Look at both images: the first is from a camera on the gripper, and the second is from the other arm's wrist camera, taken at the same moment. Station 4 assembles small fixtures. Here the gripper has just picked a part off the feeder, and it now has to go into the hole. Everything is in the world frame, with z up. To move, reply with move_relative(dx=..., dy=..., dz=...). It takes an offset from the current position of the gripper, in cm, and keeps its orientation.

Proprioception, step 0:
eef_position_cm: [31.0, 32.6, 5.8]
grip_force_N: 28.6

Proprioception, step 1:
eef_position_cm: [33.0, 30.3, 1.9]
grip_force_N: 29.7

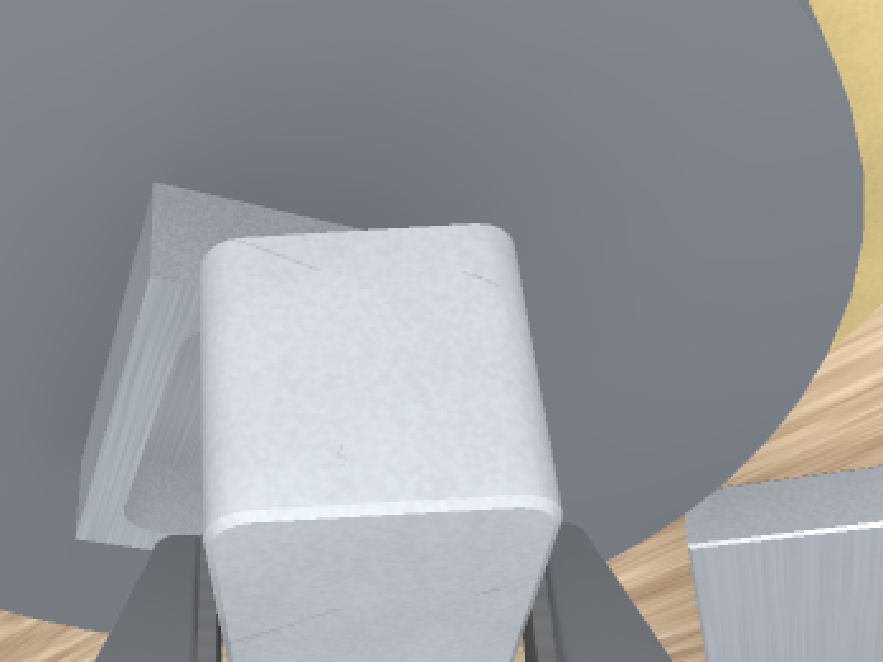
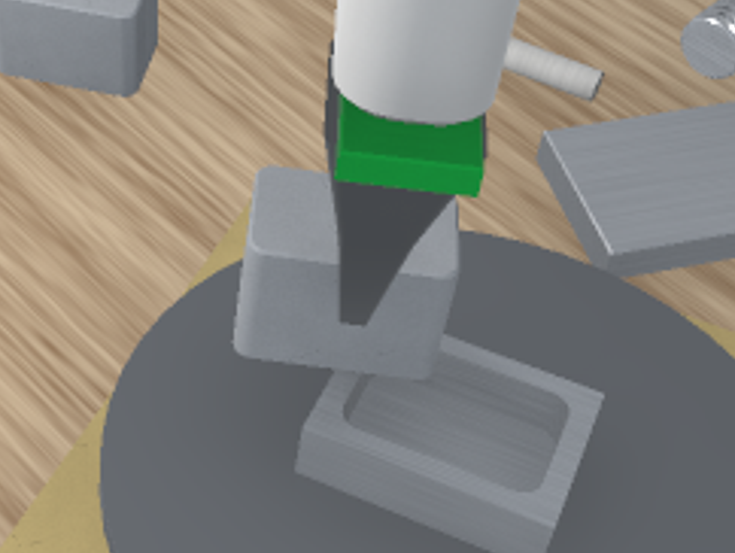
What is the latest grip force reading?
29.7 N
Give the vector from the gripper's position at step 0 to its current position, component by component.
[2.0, -2.3, -3.9]
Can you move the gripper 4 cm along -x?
move_relative(dx=-4.0, dy=0.0, dz=0.0)
